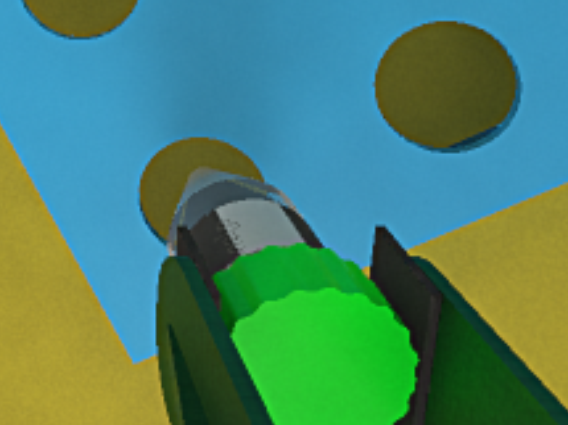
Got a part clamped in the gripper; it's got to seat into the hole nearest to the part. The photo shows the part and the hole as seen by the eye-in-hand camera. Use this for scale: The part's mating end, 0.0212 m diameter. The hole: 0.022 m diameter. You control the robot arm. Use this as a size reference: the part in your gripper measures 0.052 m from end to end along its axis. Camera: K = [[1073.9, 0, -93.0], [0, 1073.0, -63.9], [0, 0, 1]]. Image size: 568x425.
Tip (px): [202, 181]
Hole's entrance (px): [202, 198]
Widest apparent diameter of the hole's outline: 132 px
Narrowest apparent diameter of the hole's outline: 120 px
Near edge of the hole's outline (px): [201, 137]
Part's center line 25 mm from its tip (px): [246, 260]
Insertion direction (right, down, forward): [0.26, -0.09, 0.96]
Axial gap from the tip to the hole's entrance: 1 mm
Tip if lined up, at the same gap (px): [202, 200]
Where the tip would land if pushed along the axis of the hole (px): [202, 179]

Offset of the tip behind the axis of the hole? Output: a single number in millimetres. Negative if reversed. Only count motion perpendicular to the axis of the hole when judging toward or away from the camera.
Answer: -3

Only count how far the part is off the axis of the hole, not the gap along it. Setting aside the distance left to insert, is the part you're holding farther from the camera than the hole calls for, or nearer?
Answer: Nearer

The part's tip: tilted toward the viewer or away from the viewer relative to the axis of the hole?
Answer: Toward

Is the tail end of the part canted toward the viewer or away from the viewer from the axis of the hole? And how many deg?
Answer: 10.8 degrees away

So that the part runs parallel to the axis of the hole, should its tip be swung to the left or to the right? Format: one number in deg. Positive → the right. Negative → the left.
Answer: 14.4

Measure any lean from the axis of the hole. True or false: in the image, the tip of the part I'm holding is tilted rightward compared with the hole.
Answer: False
